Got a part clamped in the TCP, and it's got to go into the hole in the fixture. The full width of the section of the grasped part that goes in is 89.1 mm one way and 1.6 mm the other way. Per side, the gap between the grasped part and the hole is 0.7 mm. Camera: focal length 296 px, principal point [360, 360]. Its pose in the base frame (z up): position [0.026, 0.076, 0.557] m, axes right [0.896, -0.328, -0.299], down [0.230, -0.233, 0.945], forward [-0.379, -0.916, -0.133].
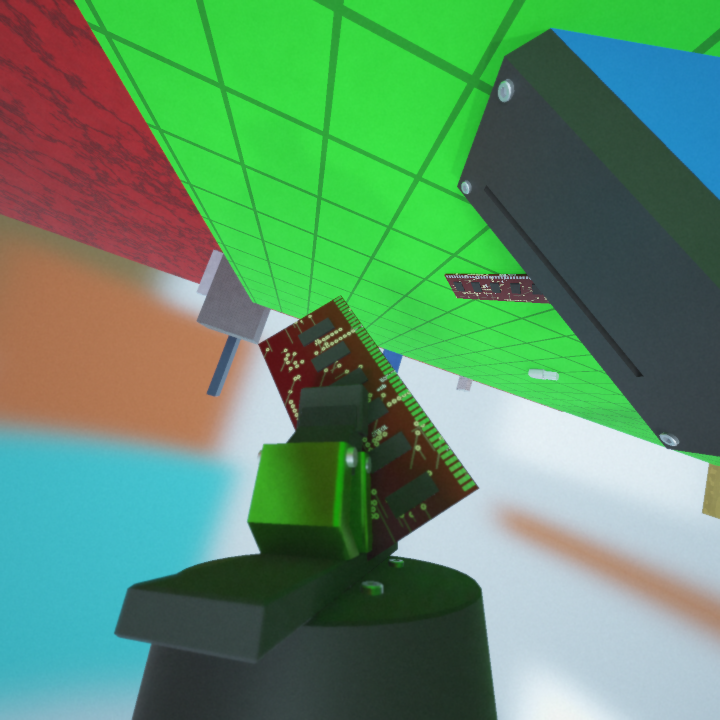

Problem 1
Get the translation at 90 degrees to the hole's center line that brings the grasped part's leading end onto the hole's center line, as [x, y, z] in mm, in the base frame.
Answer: [0.9, -2.8, 1.4]
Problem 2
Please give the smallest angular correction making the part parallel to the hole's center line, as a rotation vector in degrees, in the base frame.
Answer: [1, 1, 1]
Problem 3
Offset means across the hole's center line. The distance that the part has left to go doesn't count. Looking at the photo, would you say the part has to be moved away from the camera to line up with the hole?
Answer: Yes
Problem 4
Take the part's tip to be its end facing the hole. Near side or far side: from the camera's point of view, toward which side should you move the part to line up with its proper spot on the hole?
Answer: Far side
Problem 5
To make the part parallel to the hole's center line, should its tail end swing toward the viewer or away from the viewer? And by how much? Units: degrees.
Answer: Away, 1 degree
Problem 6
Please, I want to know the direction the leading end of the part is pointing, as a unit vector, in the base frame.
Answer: [0.62, -0.21, -0.75]
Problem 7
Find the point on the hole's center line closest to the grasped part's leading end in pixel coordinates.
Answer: [398, 377]
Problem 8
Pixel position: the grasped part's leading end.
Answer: [395, 371]
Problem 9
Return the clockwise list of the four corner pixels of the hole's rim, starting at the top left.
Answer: [487, 186], [641, 374], [634, 374], [485, 191]
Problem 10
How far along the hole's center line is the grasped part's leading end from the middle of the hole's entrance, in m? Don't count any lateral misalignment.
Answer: 0.071 m
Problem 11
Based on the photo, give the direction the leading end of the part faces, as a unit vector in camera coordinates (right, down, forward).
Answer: [0.85, -0.52, 0.05]
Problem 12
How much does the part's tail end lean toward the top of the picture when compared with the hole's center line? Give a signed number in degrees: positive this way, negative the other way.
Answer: 1
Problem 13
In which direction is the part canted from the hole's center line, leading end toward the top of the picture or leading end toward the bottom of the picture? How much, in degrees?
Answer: Down, 1 degree
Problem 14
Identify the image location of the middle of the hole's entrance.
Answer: [557, 275]
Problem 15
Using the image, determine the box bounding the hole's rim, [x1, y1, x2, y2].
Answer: [485, 186, 641, 374]
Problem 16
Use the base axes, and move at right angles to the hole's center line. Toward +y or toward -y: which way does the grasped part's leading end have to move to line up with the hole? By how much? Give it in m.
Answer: -y, 0.003 m
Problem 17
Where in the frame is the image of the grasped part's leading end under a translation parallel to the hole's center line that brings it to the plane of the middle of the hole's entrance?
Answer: [557, 268]
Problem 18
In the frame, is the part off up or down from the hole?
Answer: up
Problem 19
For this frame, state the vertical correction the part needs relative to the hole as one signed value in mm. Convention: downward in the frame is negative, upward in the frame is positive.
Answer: -2 mm
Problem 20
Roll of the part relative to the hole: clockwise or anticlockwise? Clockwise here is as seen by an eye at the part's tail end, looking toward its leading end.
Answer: Anticlockwise
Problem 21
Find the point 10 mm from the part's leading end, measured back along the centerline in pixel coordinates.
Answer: [372, 386]
